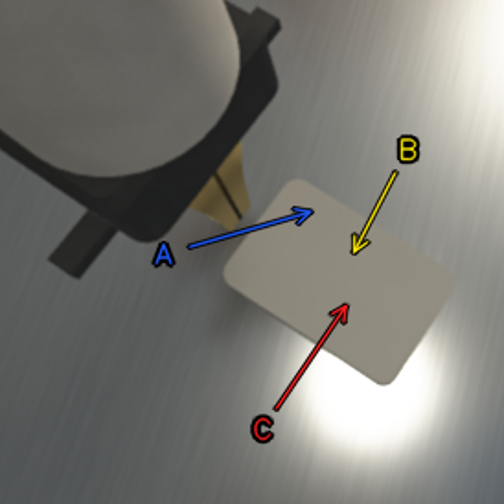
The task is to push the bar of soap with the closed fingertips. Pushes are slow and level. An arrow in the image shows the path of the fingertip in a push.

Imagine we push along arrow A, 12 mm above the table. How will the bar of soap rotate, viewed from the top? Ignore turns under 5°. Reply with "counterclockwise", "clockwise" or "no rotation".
clockwise
